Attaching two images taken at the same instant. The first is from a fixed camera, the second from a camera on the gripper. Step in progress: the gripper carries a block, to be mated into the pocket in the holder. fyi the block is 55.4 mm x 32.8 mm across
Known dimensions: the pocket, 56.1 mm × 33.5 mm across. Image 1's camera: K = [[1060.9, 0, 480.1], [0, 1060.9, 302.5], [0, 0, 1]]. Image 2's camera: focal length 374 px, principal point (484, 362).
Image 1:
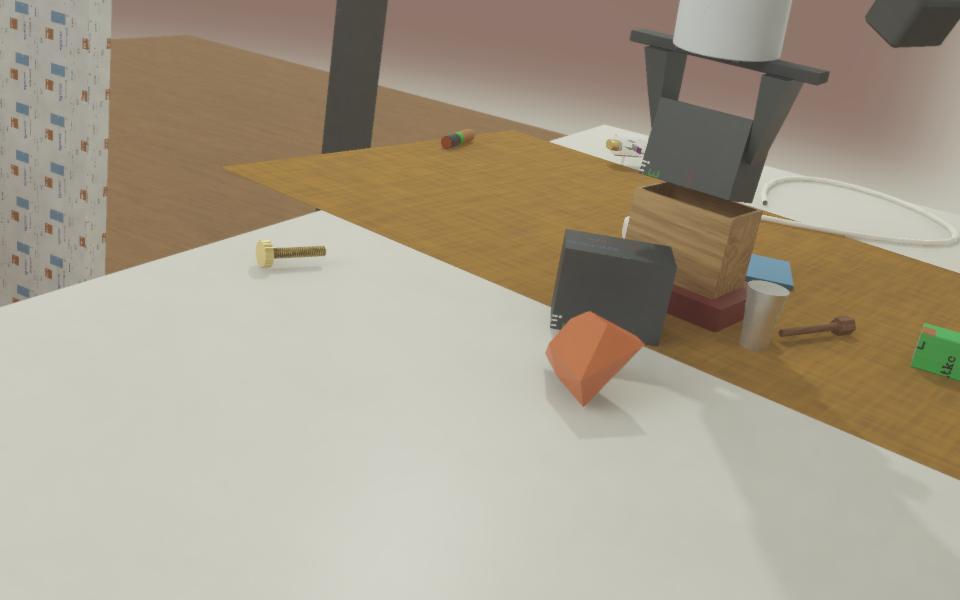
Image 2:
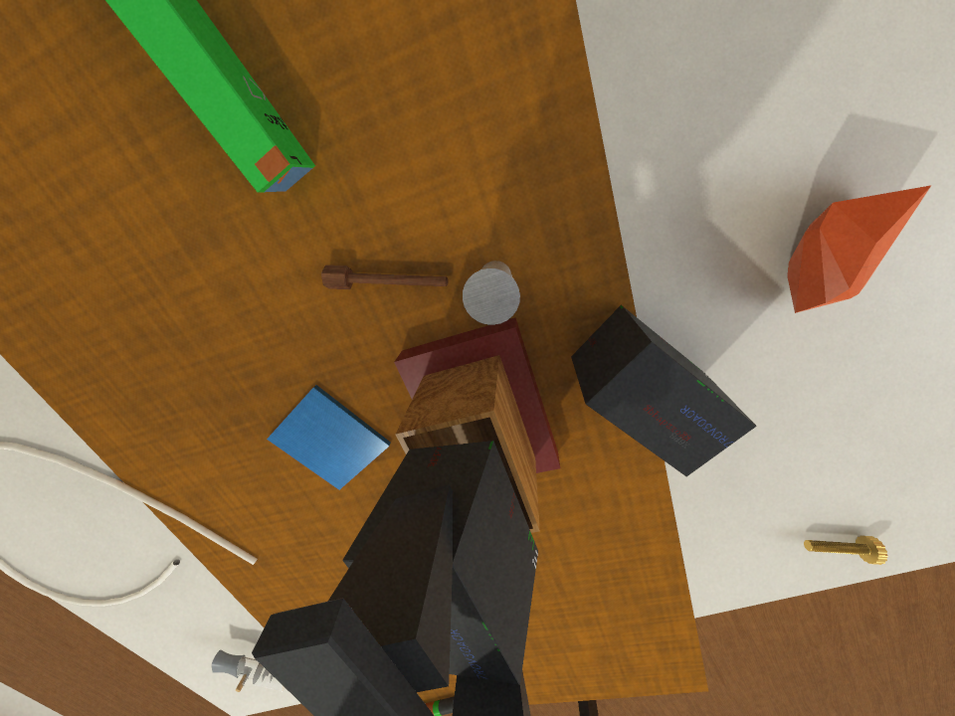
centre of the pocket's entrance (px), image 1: (699, 198)
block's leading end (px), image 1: (695, 188)
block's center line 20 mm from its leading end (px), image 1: (705, 153)
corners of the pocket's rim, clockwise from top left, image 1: (640, 188), (670, 181), (758, 209), (730, 218)
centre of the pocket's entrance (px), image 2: (471, 485)
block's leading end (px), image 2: (476, 501)
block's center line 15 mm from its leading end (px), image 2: (464, 536)
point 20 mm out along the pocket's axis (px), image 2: (465, 529)
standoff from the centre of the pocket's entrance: 5.3 mm
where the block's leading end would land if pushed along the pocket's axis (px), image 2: (477, 490)
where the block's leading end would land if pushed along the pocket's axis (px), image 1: (692, 197)
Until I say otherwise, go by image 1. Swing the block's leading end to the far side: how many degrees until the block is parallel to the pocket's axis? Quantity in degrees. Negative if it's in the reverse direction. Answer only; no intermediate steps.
+10
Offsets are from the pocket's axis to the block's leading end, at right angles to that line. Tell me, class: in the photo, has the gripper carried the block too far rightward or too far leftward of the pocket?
It has carried it too far leftward.
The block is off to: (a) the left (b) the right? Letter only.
a
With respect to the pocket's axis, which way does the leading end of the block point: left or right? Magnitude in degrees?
4° left
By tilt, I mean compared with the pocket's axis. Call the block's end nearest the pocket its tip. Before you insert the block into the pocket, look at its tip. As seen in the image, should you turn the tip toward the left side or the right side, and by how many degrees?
The right side, 4 degrees
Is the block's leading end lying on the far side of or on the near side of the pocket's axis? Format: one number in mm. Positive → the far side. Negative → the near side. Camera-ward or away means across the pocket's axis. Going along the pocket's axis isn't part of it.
+0.1
